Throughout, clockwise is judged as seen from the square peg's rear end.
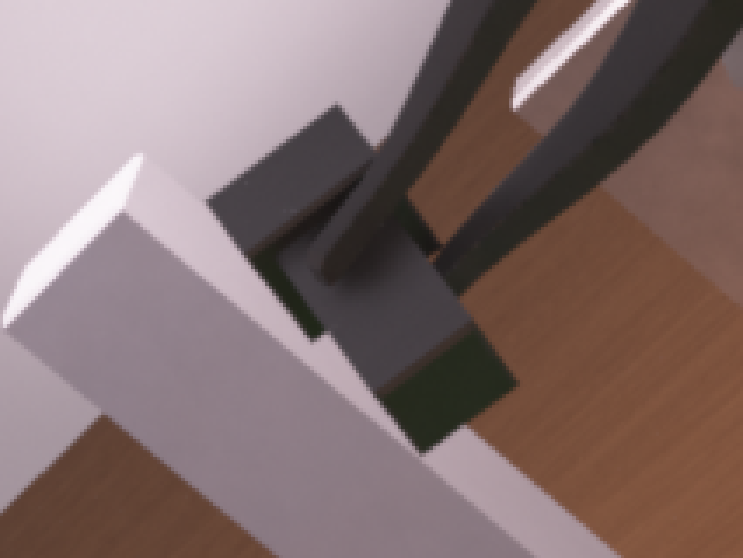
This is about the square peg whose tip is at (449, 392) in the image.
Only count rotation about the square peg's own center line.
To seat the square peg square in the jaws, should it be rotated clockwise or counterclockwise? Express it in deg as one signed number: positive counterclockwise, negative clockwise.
4
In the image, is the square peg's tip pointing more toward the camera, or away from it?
Toward
